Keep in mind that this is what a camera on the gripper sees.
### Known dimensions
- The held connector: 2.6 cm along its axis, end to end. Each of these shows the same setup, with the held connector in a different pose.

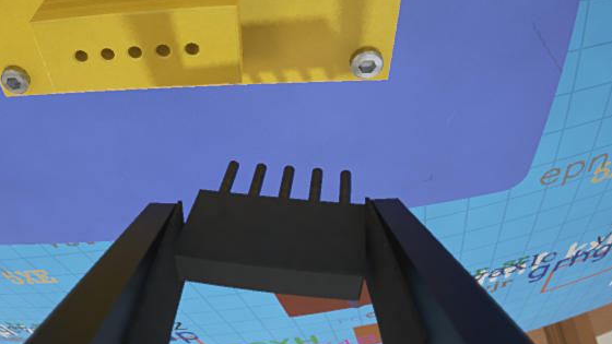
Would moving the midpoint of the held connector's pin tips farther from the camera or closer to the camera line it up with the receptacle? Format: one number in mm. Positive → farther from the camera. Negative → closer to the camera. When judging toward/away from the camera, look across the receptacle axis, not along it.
-14.8
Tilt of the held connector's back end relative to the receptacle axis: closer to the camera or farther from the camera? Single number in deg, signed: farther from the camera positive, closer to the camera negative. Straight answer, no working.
-12
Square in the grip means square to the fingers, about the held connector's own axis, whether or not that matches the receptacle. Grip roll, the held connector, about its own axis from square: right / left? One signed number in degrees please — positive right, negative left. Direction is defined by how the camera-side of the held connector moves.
1
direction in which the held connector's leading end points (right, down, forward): [0.18, -0.49, 0.85]

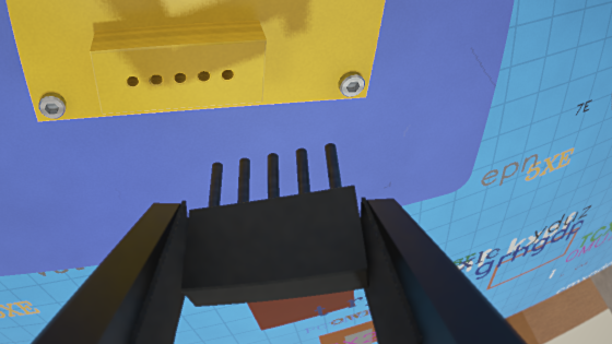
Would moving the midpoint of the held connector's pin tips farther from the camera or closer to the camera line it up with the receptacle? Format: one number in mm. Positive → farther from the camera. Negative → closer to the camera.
-3.1
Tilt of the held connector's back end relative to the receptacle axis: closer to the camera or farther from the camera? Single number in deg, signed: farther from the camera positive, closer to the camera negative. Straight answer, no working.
3
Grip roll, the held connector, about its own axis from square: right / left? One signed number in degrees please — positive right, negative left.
-12
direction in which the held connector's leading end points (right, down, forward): [0.01, -0.68, 0.74]

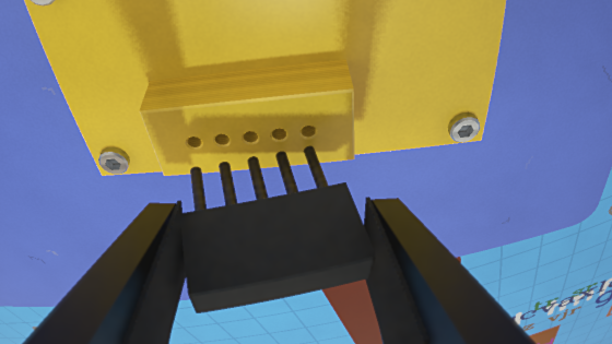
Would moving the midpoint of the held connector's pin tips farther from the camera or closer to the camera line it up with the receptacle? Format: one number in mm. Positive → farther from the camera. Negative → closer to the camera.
-3.2
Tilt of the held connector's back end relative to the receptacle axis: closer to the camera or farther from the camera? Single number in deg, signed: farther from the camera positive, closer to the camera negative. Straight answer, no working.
1
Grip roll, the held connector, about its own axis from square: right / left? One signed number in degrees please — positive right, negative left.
-2
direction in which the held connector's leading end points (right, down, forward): [-0.18, -0.63, 0.76]

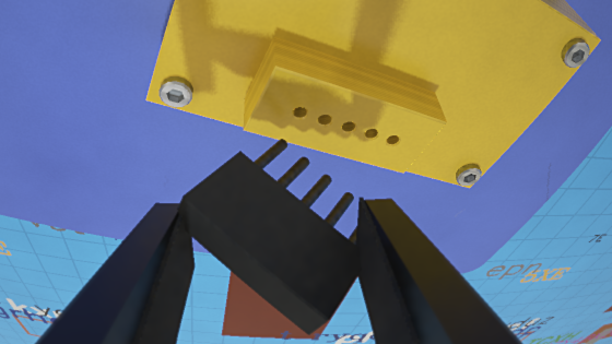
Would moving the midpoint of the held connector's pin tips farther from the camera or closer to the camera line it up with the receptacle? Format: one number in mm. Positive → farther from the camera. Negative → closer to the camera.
-2.0
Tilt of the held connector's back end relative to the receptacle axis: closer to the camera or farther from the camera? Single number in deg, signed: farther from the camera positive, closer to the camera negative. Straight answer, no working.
-22
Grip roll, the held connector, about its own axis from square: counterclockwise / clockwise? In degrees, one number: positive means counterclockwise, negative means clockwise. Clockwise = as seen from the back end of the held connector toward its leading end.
-28
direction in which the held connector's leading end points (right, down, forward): [0.54, -0.39, 0.75]

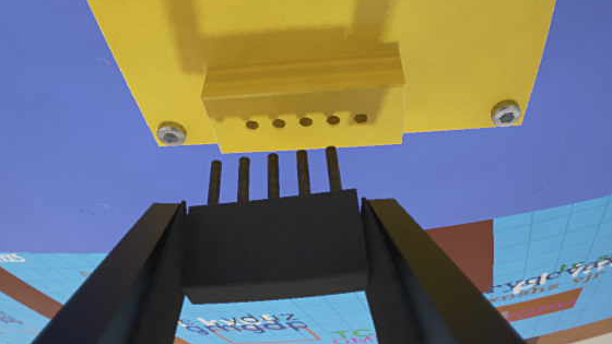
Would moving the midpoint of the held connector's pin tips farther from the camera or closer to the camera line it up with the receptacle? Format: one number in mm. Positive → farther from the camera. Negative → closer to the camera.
-0.4
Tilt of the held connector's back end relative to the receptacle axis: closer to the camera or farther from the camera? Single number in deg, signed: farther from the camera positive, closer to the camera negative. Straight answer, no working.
-5
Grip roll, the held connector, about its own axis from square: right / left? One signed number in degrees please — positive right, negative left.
-8
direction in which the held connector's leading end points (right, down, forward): [0.01, -0.68, 0.74]

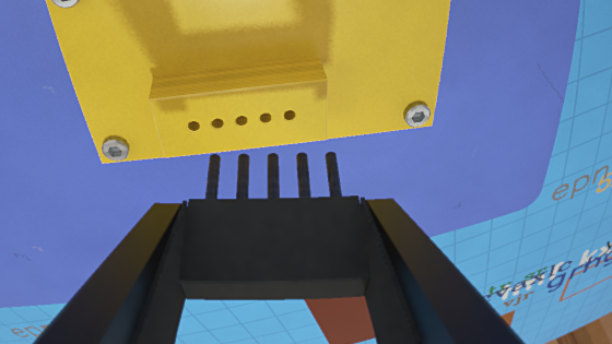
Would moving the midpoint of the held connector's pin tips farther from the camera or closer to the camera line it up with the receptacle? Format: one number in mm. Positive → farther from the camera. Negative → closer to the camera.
4.6
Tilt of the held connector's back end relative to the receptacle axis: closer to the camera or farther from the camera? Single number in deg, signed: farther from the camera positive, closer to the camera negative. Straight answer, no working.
5
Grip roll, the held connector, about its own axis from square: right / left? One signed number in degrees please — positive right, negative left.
0
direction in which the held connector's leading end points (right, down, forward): [0.01, -0.68, 0.74]

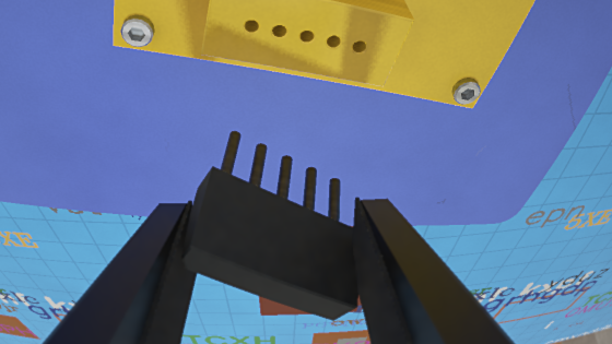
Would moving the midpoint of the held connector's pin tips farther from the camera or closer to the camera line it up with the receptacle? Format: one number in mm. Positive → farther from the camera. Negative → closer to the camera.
-14.8
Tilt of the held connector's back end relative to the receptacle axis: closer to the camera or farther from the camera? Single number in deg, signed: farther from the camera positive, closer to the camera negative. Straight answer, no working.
-3
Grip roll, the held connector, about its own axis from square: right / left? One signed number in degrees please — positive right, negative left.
29
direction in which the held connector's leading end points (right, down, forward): [0.14, -0.64, 0.75]
